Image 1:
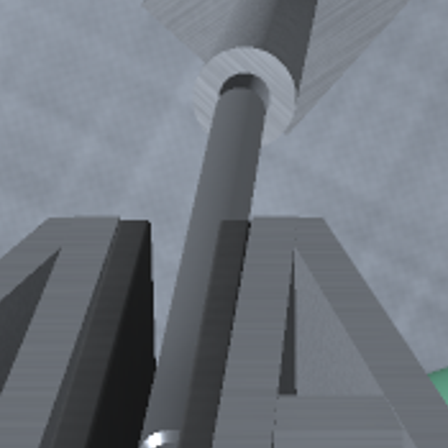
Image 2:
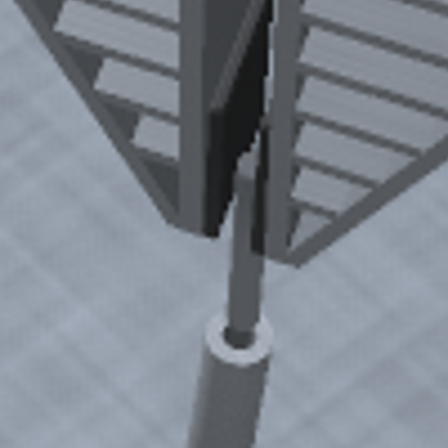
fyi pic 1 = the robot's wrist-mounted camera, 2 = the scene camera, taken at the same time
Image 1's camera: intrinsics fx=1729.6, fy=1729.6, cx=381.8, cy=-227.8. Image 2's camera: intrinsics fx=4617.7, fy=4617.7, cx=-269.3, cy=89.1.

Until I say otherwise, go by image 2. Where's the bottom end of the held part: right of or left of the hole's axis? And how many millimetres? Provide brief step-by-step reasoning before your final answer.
Leading end at (242, 317), hole at (239, 335)
Gap along the axis ≈ 4.2 mm
Pushed straight in, it lands at (239, 335)
Its miss has a component of 0.1 px right
Scale that way ≈ 7.85 px/mm
Offset = 0.1 / 7.85 = 0.0 mm
=> 0.0 mm
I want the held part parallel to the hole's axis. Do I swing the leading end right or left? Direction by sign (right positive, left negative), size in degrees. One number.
-2
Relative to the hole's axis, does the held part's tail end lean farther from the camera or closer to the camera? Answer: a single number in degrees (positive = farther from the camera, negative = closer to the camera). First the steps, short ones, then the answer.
Leading end at (242, 317)
30 mm back along its center line: (250, 225)
If it were straight, that would be at (266, 185)
The difference has a component of 39.5 px closer to the camera
At about 6.74 px/mm, that's 39.5 / 6.74 = 5.9 mm
Its tail end leans asin(5.9 / 30) = 11° that way, so its leading end points farther from the camera
=> -11
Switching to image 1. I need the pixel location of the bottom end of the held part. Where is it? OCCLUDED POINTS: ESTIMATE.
(240, 109)
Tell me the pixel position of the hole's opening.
(244, 98)
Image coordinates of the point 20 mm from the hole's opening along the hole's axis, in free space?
(223, 158)
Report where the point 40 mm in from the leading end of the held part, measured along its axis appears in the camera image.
(187, 387)
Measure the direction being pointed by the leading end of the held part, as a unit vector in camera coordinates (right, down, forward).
[0.00, -0.23, 0.97]
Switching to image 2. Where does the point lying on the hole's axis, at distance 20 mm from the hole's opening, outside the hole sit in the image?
(255, 249)
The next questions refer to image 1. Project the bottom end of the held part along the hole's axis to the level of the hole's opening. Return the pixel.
(244, 98)
